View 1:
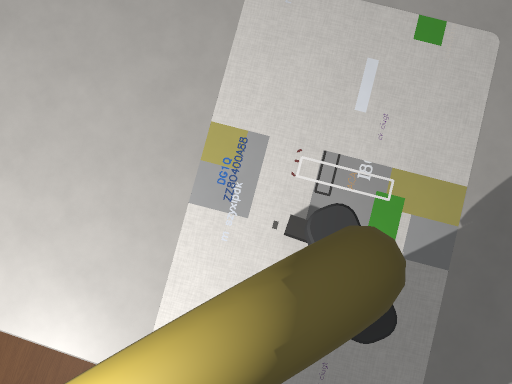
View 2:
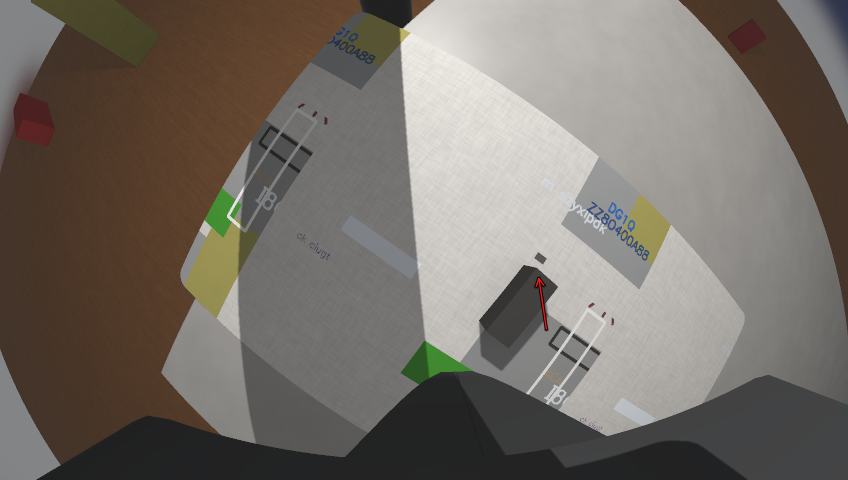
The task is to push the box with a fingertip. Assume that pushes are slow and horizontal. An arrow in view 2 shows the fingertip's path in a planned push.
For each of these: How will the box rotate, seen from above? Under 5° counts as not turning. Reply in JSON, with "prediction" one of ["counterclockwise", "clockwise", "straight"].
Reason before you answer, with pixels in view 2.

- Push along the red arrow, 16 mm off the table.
Center of mass: (517, 304)
Path: (546, 329) to (538, 278)
Looking along the push, its line passes 24 mm right of the center of mass.
Pushing on the right turns it counterclockwise.
Answer: {"prediction": "counterclockwise"}
